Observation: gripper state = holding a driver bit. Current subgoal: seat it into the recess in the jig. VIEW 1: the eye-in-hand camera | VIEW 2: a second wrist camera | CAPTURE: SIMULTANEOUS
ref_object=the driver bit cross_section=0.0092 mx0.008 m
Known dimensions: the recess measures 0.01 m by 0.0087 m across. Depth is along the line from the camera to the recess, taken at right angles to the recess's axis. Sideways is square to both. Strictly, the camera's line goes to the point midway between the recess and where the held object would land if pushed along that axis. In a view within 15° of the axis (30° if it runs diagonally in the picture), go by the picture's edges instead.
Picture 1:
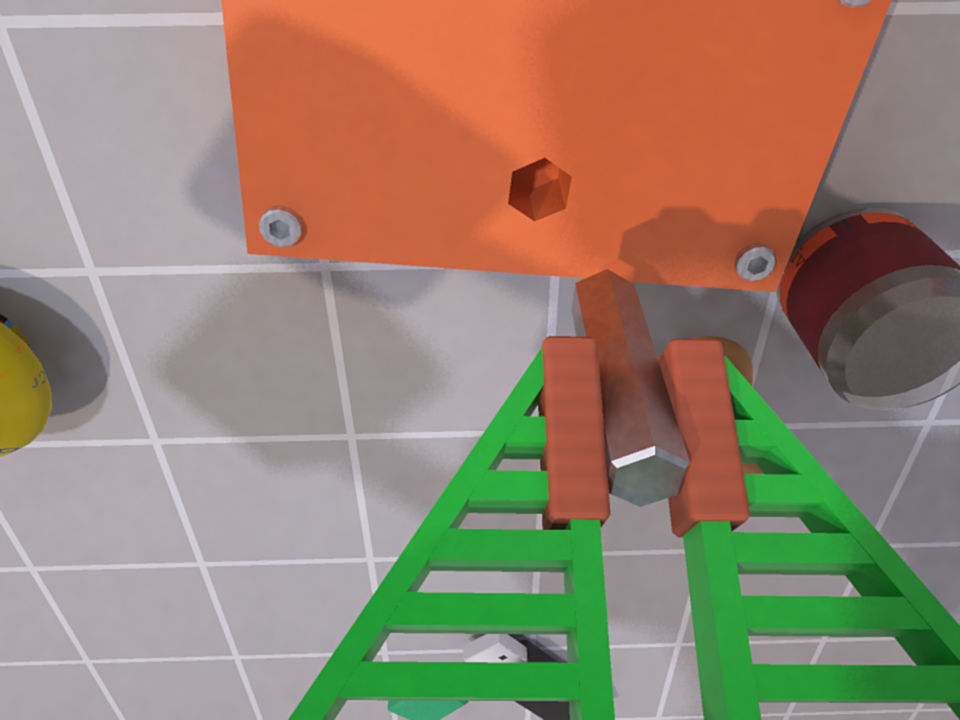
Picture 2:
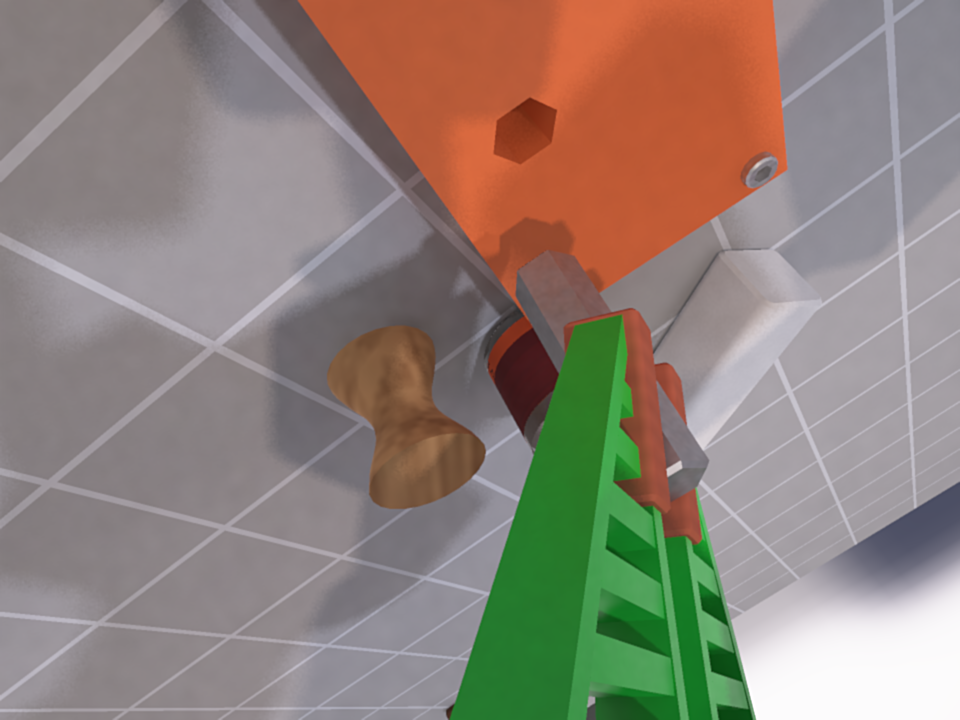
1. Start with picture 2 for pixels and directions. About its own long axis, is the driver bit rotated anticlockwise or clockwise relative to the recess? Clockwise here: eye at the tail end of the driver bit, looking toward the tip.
anticlockwise

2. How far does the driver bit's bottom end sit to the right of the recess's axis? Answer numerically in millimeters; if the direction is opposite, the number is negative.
-8.8

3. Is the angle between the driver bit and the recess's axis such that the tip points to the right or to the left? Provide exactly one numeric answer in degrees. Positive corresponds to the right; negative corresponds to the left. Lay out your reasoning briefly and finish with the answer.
Tip at (542, 273)
30 mm back along its center line: (656, 459)
If it were straight, that would be at (666, 455)
The difference has a component of 10.4 px to the left
At about 9.4 px/mm, that's 10.4 / 9.4 = 1.1 mm
Its tail end leans asin(1.1 / 30) = 2° that way, so its tip points to the right
Final answer: 2

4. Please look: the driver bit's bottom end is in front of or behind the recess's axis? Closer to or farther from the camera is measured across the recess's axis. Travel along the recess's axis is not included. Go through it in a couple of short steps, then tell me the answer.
Picture 2: tip at (542, 273), recess at (525, 132)
Picture 1: tip at (601, 295), recess at (539, 190)
Let g be the gap along the axis, d the offset away from picture 2's camera, and s the offset to the right in picture 2
s ≈ -8.8 mm
In picture 2 it looks 15.1 mm out along the axis: 0.68 g + 0.73 d + 0.05 s = 15.1
In picture 1 it looks 5.3 mm across the axis (right is positive): 0.97 d + 0.26 s = 5.3
Solving: g = 14.5 mm, d = 7.8 mm
Final answer: behind
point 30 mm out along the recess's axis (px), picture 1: (563, 302)
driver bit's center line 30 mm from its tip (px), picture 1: (641, 456)
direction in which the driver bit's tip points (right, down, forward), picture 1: [-0.01, -0.63, 0.77]
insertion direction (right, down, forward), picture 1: [-0.03, -0.60, 0.80]
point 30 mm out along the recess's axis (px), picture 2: (644, 282)
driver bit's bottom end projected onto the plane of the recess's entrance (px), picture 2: (497, 206)
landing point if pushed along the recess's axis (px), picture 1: (586, 244)

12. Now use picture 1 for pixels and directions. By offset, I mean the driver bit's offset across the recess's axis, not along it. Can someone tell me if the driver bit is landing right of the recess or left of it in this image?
It's landing right of it.

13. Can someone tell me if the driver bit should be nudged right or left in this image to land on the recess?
It should be nudged left.
